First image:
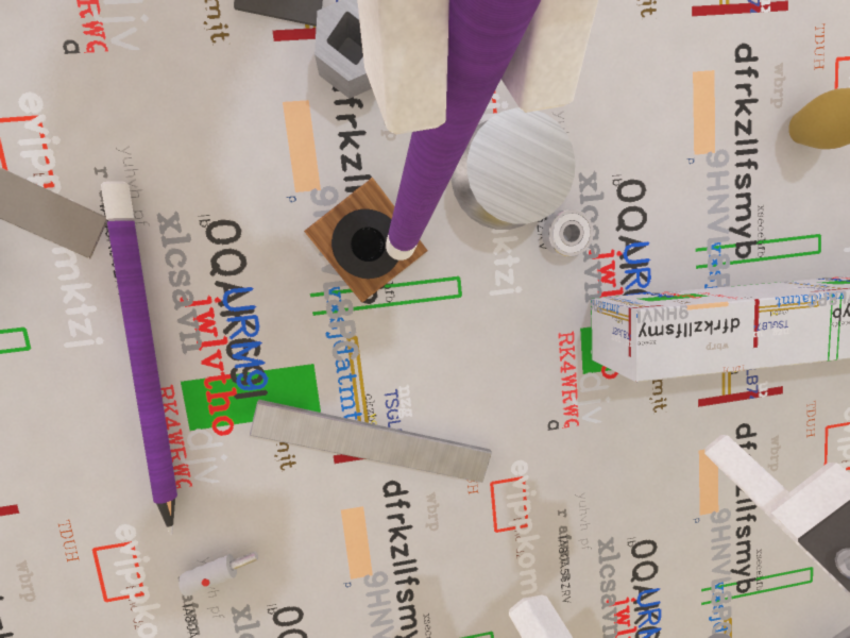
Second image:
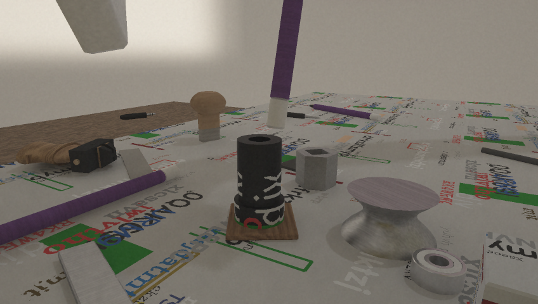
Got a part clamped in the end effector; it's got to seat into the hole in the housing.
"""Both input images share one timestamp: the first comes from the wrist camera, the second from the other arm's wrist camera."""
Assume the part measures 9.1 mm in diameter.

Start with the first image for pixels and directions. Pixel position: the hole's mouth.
[368, 244]

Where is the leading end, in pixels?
[400, 246]

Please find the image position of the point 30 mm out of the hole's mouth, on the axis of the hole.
[371, 245]

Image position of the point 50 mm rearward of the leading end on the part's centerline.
[418, 197]

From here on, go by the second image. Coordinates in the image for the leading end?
[275, 128]

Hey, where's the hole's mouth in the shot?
[259, 139]

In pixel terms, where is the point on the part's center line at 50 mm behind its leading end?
[290, 22]

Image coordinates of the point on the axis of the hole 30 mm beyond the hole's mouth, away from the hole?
[259, 78]

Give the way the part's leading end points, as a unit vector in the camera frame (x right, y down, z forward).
[-0.14, 0.99, 0.09]

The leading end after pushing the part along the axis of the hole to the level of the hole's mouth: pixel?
[275, 142]

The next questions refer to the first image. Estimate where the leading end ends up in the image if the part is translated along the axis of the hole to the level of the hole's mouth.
[398, 246]

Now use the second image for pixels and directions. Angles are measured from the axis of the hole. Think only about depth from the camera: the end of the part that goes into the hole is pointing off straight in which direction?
Toward the camera

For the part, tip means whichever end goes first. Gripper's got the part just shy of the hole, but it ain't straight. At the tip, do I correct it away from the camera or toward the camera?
Away

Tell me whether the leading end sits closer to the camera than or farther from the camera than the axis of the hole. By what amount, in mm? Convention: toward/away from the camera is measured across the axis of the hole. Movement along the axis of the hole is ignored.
Closer, 6.2 mm

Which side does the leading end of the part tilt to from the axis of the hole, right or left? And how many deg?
Left, 7°

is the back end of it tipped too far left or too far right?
right
